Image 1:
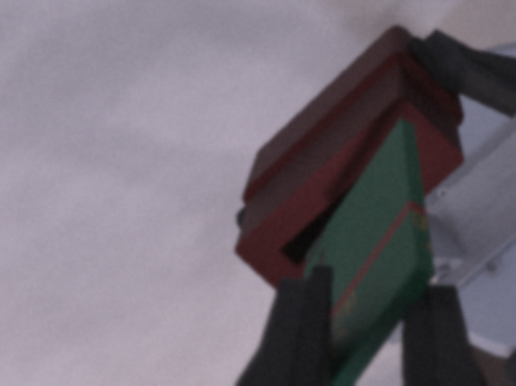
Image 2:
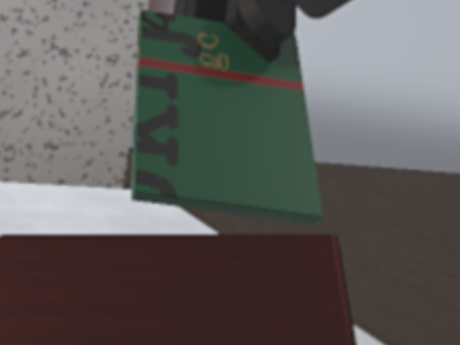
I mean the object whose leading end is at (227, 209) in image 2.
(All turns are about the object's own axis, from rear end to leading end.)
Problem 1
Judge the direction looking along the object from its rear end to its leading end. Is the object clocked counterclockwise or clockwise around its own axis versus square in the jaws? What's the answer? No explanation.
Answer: Clockwise
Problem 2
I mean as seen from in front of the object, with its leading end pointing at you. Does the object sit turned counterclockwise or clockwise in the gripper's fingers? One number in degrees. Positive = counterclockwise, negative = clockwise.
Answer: 31
